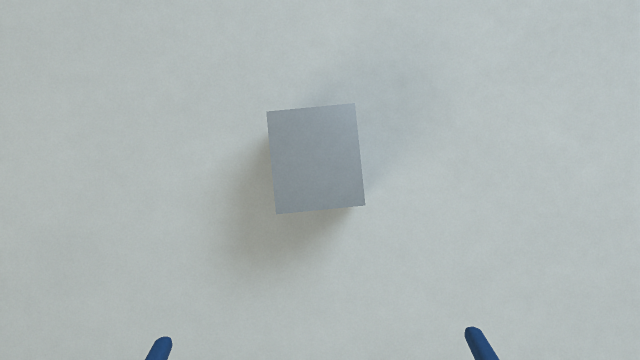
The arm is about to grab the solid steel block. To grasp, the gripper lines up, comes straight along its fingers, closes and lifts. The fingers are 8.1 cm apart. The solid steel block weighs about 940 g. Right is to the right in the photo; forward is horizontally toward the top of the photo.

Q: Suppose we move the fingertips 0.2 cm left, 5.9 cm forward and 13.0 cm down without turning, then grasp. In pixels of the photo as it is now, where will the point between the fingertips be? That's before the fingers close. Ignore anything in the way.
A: (314, 161)

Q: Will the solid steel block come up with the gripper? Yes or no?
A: Yes

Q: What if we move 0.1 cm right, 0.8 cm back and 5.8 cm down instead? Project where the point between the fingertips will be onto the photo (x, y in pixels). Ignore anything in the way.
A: (319, 309)

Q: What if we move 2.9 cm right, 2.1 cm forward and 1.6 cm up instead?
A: (439, 270)

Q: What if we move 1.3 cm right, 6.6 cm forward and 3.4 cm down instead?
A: (354, 120)

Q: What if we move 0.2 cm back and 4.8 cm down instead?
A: (317, 301)
